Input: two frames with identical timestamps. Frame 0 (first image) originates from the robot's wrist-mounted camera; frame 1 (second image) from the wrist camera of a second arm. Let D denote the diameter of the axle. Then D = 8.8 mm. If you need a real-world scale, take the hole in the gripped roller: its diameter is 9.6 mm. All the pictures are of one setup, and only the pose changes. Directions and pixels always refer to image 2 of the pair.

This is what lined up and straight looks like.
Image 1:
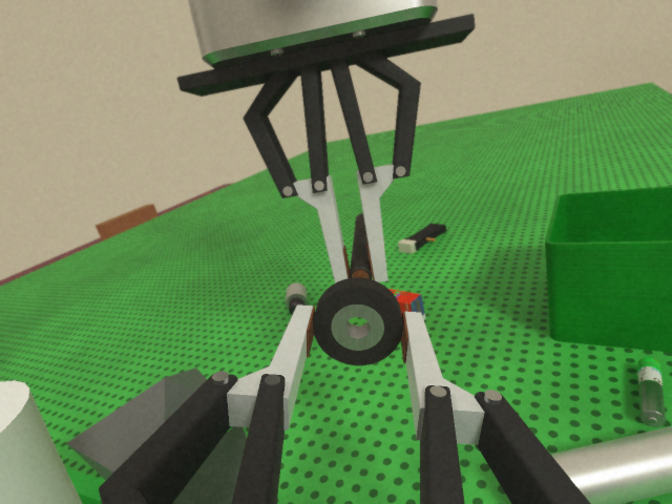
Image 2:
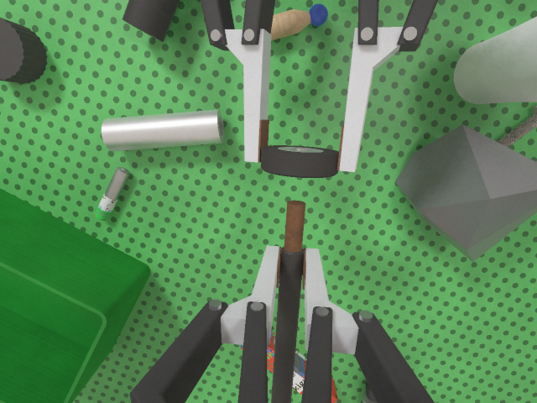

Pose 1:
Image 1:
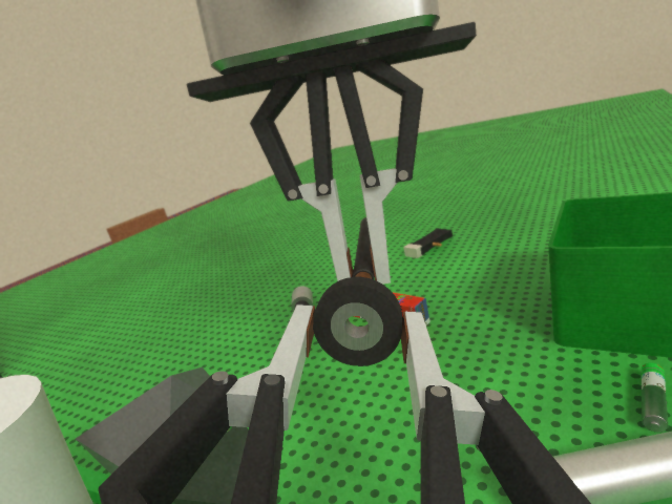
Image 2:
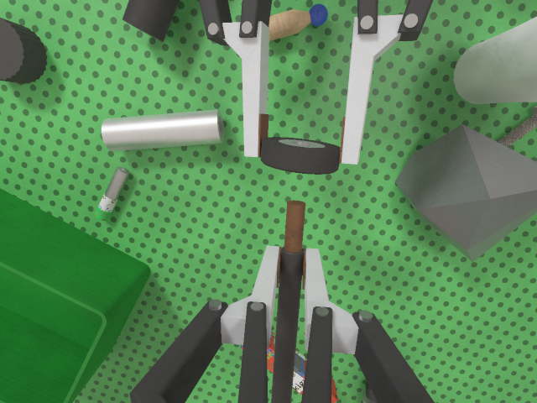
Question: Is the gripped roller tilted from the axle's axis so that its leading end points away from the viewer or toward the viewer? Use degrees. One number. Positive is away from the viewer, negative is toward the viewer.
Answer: +3

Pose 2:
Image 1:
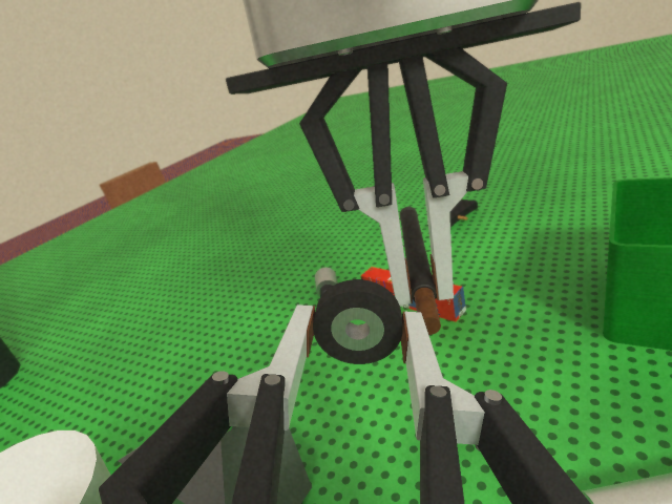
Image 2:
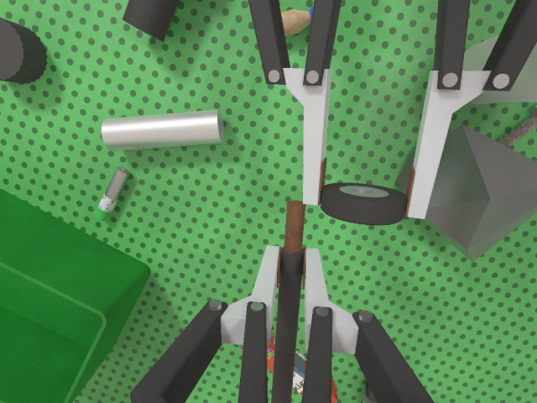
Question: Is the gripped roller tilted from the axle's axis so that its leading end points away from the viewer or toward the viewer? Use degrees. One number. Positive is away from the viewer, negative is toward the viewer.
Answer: 0

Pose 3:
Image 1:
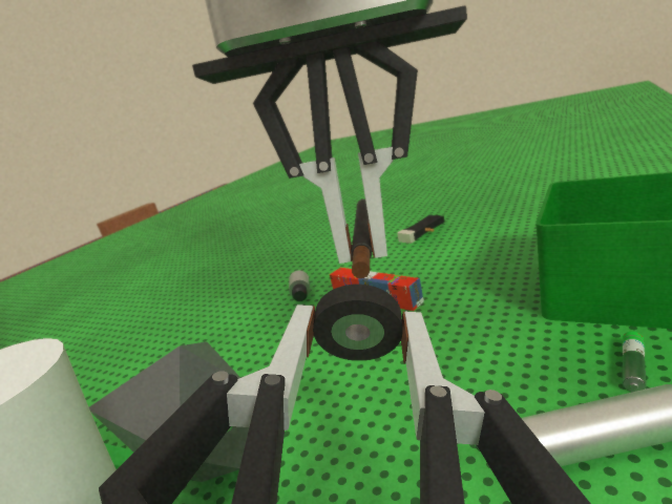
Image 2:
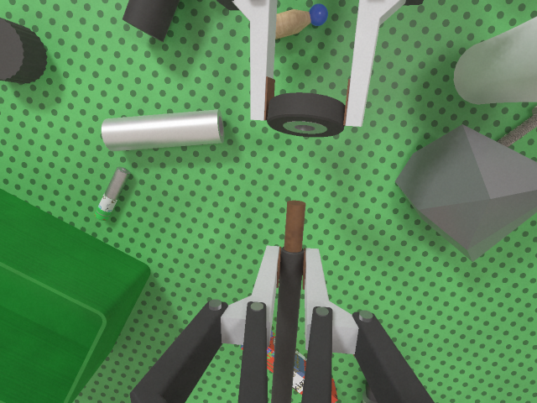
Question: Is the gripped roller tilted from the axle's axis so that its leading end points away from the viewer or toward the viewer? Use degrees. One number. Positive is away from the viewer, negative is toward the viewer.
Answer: -17
